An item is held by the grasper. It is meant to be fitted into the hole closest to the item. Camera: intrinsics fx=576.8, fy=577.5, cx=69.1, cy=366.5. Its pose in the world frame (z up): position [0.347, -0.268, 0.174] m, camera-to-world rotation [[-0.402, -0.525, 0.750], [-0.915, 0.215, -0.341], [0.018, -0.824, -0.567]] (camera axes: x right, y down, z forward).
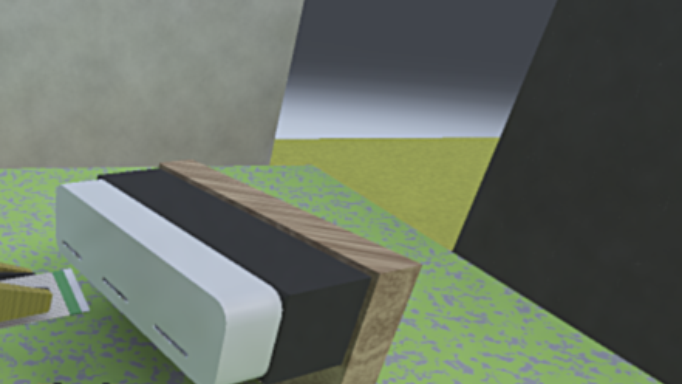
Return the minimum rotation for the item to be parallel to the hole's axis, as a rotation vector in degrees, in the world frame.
[0, 0, 0]
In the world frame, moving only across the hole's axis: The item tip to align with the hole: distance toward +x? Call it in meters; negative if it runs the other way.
0.0001
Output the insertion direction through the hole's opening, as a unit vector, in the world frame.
[0.00, -1.00, 0.00]
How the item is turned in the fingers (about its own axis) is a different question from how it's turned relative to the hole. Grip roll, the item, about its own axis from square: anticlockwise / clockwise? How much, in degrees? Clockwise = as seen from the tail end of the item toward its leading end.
27° clockwise
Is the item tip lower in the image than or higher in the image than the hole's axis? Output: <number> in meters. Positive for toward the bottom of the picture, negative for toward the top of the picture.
-0.0028
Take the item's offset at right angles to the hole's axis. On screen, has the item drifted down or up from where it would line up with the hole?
Up
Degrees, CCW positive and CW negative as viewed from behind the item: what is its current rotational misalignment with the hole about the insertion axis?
-27°
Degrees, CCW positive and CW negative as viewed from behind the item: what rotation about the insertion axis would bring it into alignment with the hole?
27°
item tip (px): [80, 289]
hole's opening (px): [114, 289]
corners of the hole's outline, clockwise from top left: [102, 276], [127, 299], [126, 302], [102, 279]
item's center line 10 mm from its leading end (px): [60, 293]
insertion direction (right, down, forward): [0.92, -0.21, 0.34]
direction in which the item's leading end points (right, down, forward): [0.92, -0.21, 0.34]
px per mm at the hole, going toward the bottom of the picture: 2.1
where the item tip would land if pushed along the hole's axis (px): [114, 283]
